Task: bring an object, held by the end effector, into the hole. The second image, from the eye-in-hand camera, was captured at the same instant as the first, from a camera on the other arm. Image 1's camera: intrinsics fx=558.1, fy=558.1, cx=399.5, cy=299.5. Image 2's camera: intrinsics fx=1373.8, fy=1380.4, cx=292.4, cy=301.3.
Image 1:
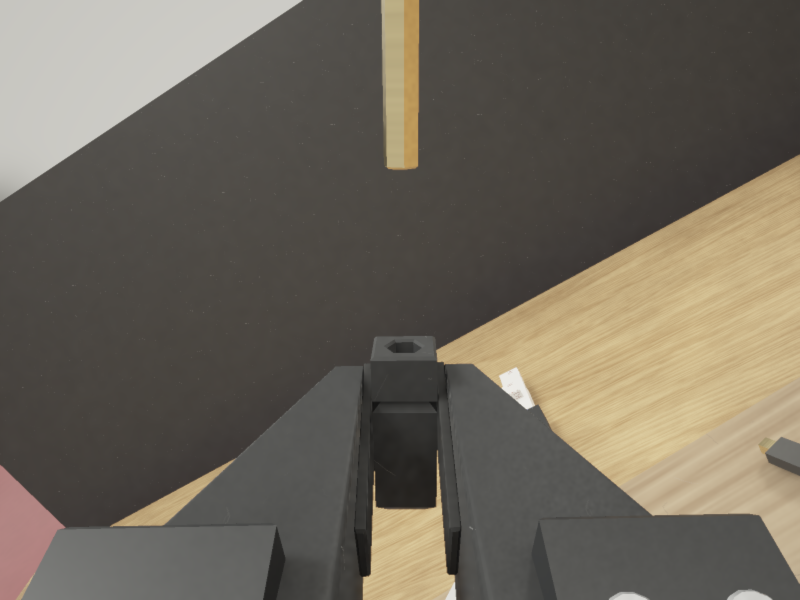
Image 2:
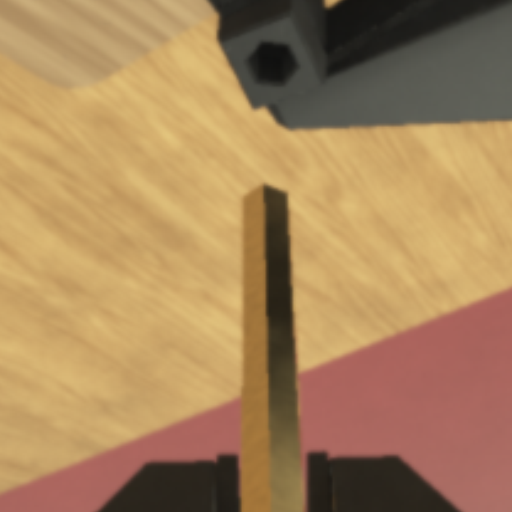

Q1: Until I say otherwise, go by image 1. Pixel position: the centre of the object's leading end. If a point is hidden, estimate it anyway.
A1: (400, 167)
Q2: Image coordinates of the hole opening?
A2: (404, 345)
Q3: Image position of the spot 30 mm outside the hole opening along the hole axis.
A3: (401, 104)
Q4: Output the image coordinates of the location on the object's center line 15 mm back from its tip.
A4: (400, 27)
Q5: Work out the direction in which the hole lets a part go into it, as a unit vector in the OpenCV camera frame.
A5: [0.02, 0.95, 0.31]
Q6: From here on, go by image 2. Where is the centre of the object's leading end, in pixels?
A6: (266, 203)
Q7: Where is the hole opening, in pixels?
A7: (271, 63)
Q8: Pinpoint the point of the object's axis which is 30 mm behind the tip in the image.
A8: (272, 461)
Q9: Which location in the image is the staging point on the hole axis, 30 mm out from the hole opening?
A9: (262, 255)
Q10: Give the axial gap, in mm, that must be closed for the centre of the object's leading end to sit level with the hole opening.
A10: 22.9 mm
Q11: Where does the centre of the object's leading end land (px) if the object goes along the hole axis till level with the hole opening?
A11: (272, 64)
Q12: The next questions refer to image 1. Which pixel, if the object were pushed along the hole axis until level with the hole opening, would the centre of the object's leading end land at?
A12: (403, 346)
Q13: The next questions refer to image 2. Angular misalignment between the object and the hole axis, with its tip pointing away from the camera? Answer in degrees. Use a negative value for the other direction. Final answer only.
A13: +2
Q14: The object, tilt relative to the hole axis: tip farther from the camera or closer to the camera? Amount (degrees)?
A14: farther, 2°
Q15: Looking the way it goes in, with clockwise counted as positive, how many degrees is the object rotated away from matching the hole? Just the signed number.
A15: +18
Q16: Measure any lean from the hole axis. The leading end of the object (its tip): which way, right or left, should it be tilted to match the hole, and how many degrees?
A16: Right, 2°
